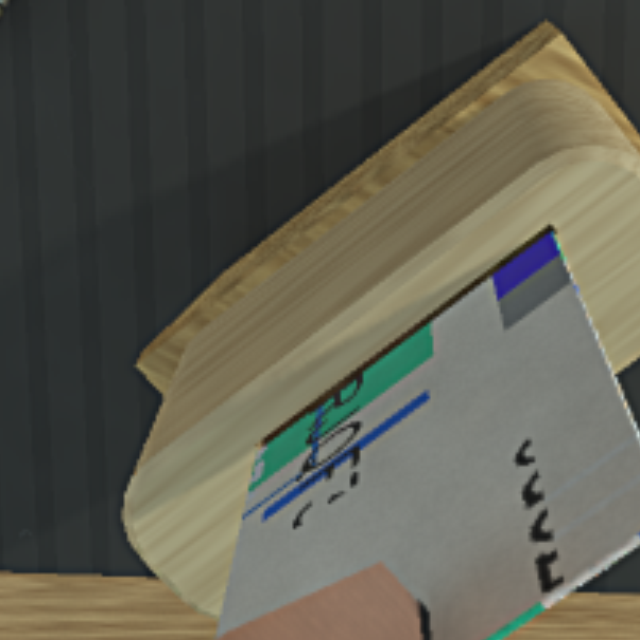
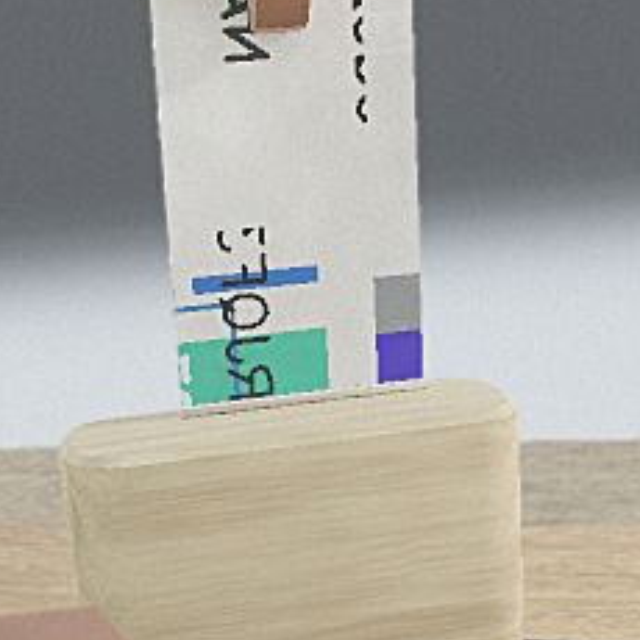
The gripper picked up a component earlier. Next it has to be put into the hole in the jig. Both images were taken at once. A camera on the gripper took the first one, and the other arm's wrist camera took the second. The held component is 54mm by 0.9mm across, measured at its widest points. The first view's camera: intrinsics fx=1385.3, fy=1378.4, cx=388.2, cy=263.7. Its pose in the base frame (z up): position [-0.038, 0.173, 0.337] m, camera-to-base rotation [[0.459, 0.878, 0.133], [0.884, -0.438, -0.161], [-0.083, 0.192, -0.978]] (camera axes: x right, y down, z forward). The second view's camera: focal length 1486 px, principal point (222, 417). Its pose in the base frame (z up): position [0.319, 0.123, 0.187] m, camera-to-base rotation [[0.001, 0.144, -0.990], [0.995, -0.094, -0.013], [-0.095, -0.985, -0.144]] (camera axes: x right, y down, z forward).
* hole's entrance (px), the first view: (402, 341)
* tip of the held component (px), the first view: (402, 346)
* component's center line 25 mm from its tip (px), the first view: (403, 414)
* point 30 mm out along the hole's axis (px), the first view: (404, 423)
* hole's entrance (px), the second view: (304, 403)
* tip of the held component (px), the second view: (304, 392)
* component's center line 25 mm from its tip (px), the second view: (298, 278)
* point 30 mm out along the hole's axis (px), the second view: (297, 266)
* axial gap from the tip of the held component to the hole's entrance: 2 mm
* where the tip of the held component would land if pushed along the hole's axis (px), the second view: (304, 402)
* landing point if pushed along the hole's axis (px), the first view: (402, 340)
